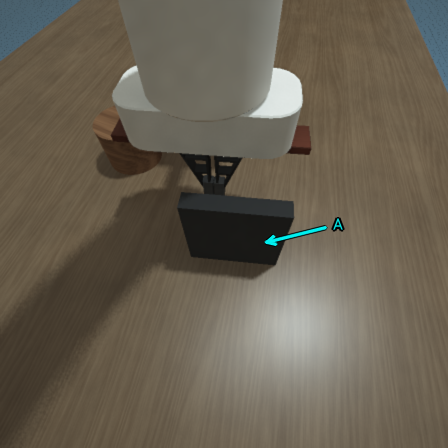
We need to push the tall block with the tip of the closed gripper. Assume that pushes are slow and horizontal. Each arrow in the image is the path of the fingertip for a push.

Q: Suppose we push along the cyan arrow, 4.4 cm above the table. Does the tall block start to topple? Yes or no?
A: No
